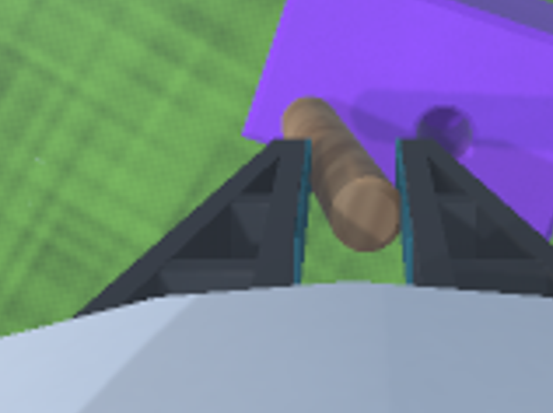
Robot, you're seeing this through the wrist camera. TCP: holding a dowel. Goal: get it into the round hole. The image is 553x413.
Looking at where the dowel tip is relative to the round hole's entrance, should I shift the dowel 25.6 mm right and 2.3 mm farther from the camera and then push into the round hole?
Not yet. Swing the dowel's back end 13 deg left and 7 deg farther from the camera, pivoting on its leading end. Then make that move, and slide it straight in.

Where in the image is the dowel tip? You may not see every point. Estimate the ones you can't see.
(308, 122)

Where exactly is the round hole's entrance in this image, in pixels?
(444, 136)

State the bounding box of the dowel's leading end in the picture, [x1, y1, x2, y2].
[287, 102, 328, 142]

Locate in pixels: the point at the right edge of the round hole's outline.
(472, 140)

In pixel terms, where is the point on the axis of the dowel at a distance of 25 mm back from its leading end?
(329, 155)

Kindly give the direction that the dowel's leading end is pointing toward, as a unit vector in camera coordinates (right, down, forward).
[-0.18, -0.07, 0.98]

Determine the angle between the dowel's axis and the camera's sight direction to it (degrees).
15

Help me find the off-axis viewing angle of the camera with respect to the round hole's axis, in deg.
18

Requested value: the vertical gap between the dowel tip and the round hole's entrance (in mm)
8.4

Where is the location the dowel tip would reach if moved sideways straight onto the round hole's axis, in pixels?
(445, 151)

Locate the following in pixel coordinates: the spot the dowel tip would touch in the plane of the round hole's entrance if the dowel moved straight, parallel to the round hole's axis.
(312, 108)

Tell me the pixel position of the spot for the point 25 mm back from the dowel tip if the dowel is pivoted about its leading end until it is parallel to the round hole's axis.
(293, 169)
